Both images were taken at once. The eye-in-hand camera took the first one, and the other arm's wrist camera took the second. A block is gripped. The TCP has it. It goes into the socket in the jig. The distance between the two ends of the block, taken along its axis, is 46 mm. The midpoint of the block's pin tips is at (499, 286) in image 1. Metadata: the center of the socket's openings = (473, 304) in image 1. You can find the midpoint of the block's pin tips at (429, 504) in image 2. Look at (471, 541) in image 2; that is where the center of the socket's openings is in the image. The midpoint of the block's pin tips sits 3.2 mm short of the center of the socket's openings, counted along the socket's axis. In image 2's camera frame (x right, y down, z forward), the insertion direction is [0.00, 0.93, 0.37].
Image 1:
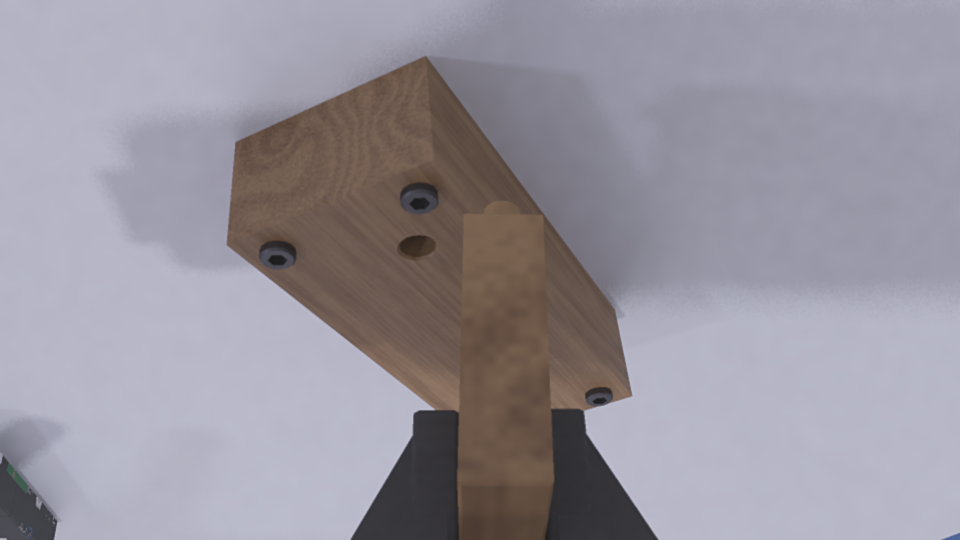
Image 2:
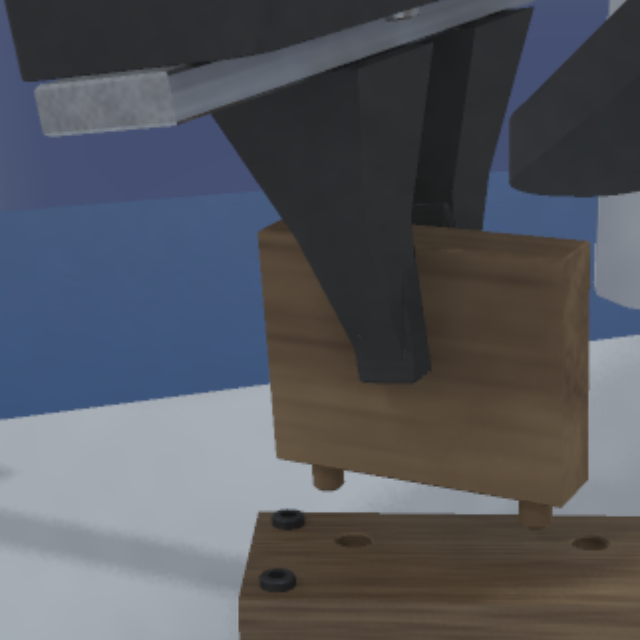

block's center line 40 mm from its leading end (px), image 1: (500, 522)
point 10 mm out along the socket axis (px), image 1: (478, 354)
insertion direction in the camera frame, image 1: [-0.09, -0.81, 0.58]
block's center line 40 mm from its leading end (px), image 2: (420, 272)
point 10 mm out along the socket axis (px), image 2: (473, 483)
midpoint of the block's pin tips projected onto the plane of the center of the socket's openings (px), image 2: (428, 522)
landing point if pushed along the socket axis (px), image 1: (497, 270)

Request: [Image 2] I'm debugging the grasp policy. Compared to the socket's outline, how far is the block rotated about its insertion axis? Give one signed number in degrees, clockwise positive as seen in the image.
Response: 27°

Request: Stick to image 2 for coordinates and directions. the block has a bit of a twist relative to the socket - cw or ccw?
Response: cw

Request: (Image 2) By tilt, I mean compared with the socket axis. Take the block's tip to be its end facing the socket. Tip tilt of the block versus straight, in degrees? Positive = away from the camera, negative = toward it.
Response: +4°

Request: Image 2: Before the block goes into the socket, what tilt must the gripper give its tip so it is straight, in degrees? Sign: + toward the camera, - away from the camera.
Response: +4°

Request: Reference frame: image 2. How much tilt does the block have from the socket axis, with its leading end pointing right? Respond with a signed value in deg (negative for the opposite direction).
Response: 3

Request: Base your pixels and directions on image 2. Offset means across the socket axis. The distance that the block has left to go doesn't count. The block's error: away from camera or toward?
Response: Away from the camera.

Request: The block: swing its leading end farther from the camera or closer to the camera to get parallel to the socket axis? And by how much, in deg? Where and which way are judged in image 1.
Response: closer, 1°

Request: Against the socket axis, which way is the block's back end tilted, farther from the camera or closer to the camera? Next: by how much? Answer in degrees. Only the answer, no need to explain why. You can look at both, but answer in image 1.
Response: closer, 1°

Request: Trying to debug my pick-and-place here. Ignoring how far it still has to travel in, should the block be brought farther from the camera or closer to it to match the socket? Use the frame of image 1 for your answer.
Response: Farther

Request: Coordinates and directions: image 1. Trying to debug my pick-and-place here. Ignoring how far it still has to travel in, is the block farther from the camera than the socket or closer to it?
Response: Closer
